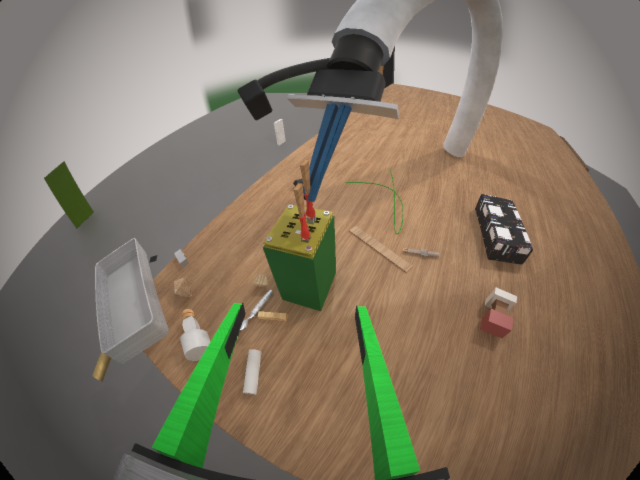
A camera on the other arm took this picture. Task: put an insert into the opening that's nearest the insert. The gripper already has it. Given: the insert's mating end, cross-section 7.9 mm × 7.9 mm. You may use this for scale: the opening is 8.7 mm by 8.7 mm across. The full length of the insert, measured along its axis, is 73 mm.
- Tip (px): (311, 221)
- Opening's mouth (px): (311, 229)
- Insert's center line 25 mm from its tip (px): (309, 203)
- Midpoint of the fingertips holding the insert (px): (306, 200)
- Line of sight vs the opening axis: 46 degrees
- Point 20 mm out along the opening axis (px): (309, 215)
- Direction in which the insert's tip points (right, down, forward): [0.07, 0.71, 0.70]
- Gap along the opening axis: 9 mm
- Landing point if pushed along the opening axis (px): (312, 227)
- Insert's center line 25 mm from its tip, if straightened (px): (309, 203)
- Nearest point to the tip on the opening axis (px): (310, 223)
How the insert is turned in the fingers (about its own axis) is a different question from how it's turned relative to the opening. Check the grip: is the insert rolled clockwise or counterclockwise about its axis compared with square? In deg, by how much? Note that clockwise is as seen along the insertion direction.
Can't tell exactly from this view: somewhere between 15 degrees clockwise and 32 degrees counterclockwise. I'd look again from closer, or from another side.
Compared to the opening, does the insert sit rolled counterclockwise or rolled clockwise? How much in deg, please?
Hard to tell from this view: somewhere between 22 degrees clockwise and 25 degrees counterclockwise. I'd look again from closer, or from another side.
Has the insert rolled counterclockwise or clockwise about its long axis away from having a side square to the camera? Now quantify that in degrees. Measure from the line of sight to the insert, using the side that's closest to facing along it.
Unclear from this view: probably between 49 degrees clockwise and 2 degrees clockwise. A closer look or another angle would help.
